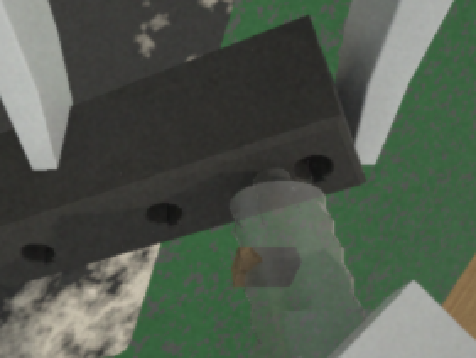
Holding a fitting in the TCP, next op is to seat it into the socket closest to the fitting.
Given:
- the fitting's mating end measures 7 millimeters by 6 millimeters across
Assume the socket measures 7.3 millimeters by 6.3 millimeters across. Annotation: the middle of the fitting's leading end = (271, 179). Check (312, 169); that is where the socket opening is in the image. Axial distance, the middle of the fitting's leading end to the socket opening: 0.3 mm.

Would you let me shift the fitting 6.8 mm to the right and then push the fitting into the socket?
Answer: No. Tilt the fitting's rear end 3° to the left and 2° away from the viewer, pivoting on its tip. Roll it 33° anticlockwise, as seen from its rear end. Then make that move, and push it straight in.
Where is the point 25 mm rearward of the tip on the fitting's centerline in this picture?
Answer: (309, 324)
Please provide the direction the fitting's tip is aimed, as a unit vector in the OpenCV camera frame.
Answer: [-0.09, -0.69, 0.72]
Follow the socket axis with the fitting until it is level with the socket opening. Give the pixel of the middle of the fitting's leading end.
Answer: (271, 178)
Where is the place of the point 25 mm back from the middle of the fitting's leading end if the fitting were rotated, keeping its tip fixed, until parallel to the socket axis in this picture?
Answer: (298, 329)
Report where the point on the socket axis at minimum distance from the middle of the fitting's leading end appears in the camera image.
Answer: (313, 170)
